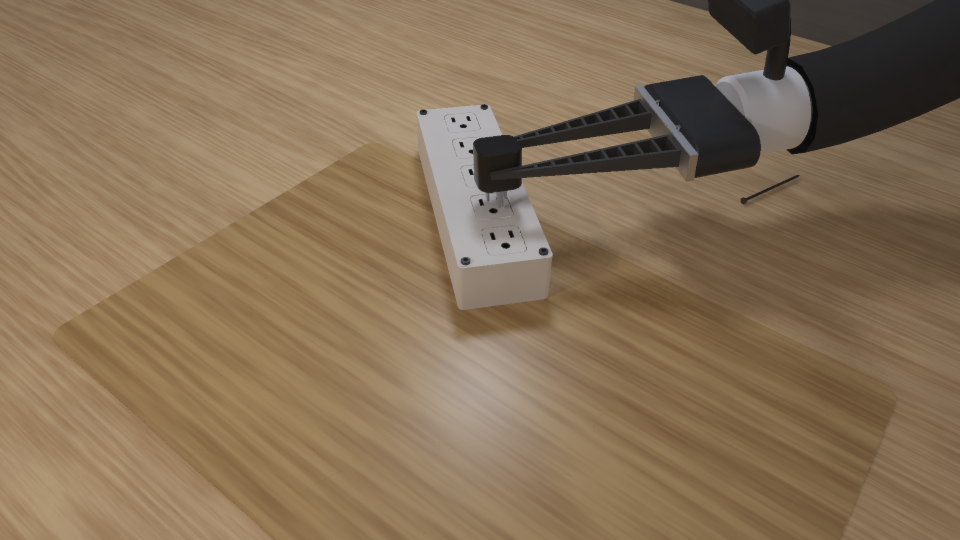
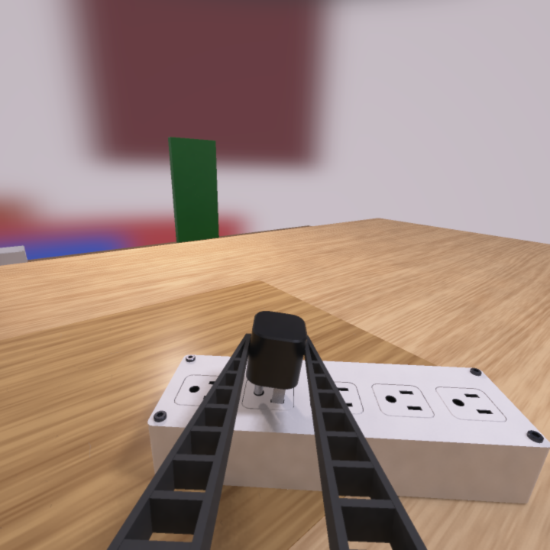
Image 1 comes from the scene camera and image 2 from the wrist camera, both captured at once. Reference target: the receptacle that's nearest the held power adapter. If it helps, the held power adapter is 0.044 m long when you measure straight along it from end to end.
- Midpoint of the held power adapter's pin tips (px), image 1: (498, 201)
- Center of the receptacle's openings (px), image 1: (491, 205)
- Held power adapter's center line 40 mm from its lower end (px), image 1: (497, 150)
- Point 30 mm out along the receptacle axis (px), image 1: (492, 170)
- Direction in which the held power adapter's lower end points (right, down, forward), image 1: [0.03, 0.81, 0.59]
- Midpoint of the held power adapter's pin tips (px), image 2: (268, 393)
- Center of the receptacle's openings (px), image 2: (269, 392)
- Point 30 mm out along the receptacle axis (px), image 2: (270, 348)
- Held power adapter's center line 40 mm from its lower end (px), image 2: (279, 331)
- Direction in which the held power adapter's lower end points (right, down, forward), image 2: [-0.15, 0.94, 0.31]
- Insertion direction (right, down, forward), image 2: [-0.02, 0.95, 0.32]
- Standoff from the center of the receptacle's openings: 3 mm
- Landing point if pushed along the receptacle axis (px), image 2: (268, 398)
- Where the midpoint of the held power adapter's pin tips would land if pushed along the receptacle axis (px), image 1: (497, 205)
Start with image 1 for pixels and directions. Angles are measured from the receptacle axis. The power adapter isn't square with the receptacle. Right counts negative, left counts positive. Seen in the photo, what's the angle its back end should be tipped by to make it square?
-3°
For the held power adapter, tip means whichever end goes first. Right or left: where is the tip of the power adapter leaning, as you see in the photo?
right
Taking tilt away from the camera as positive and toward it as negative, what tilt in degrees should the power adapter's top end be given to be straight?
-7°
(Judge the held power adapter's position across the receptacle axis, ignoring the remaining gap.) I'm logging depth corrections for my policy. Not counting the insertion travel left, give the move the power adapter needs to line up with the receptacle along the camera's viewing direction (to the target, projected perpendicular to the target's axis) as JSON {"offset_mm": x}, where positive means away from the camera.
{"offset_mm": -1}
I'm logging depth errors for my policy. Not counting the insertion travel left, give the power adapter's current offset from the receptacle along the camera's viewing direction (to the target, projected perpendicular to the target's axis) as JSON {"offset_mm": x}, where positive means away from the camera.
{"offset_mm": 1}
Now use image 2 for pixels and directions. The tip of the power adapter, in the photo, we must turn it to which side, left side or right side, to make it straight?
right
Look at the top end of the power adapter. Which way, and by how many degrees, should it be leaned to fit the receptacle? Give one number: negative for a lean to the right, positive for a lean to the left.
+7°
